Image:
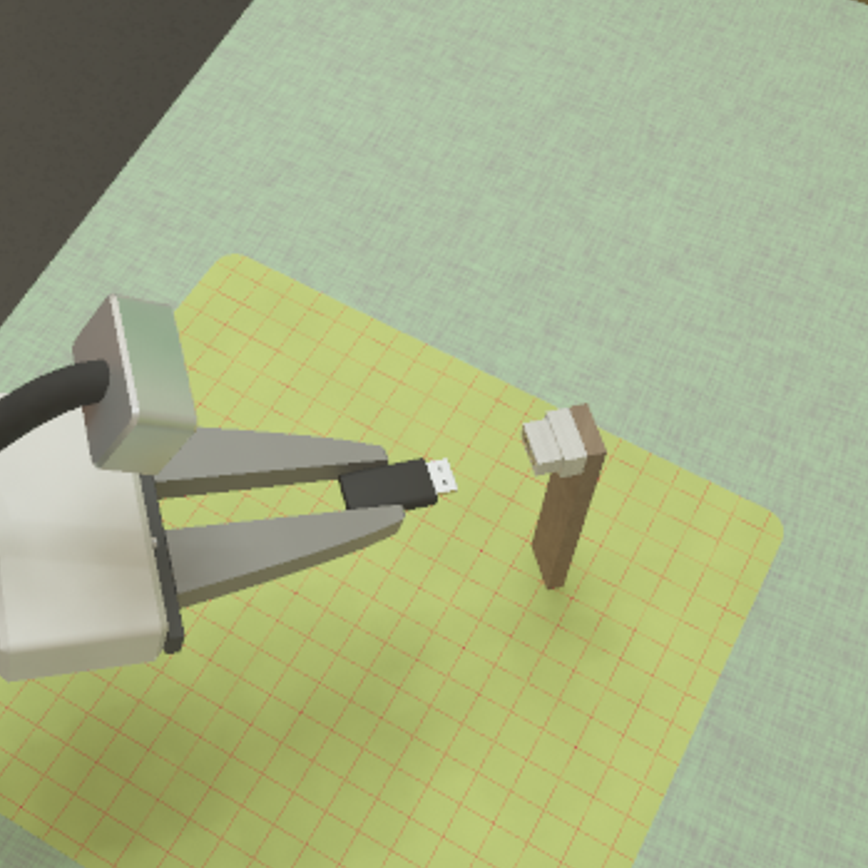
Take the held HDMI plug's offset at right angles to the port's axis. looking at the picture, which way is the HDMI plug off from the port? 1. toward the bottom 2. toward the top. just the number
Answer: 1
